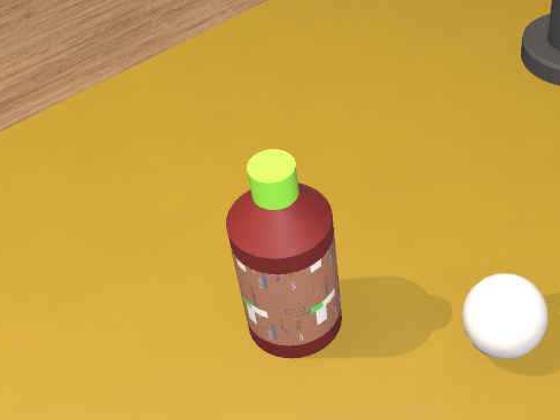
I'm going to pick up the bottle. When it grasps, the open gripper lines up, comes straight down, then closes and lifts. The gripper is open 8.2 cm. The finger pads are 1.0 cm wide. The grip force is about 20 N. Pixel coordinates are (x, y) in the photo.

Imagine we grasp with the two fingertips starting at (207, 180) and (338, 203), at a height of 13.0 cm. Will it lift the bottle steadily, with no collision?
Yes
